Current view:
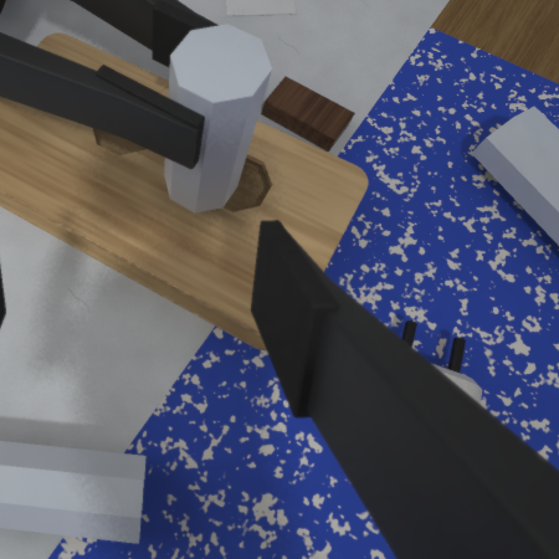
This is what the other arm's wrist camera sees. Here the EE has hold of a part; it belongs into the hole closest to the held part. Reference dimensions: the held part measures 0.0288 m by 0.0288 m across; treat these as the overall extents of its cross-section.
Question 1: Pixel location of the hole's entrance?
(235, 180)
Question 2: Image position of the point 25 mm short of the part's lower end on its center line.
(206, 145)
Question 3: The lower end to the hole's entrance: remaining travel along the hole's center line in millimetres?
7.6 mm
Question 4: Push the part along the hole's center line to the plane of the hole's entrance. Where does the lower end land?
(198, 190)
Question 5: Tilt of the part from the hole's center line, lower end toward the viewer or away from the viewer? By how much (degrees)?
0 deg
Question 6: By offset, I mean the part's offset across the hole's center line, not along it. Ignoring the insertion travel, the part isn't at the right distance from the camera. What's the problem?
It's too close to the camera.
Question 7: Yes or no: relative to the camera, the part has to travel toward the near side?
No
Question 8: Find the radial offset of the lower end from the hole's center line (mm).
17.0
